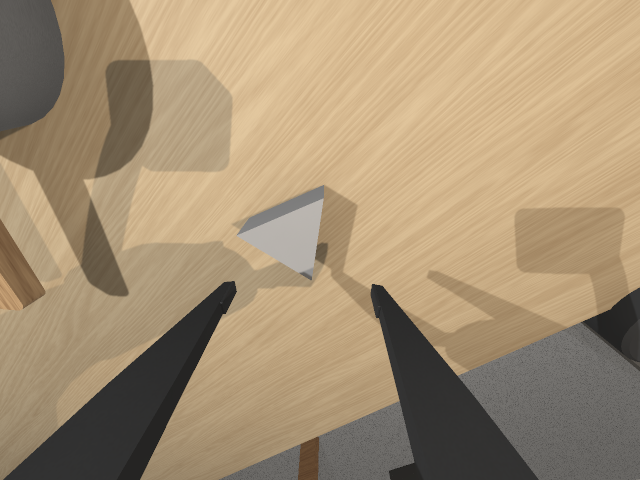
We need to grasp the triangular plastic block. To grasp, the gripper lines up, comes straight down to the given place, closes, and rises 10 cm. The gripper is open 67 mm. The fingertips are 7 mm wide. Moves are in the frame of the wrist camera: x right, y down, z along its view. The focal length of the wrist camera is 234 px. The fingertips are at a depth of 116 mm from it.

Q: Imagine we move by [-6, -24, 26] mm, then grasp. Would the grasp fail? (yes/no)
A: yes
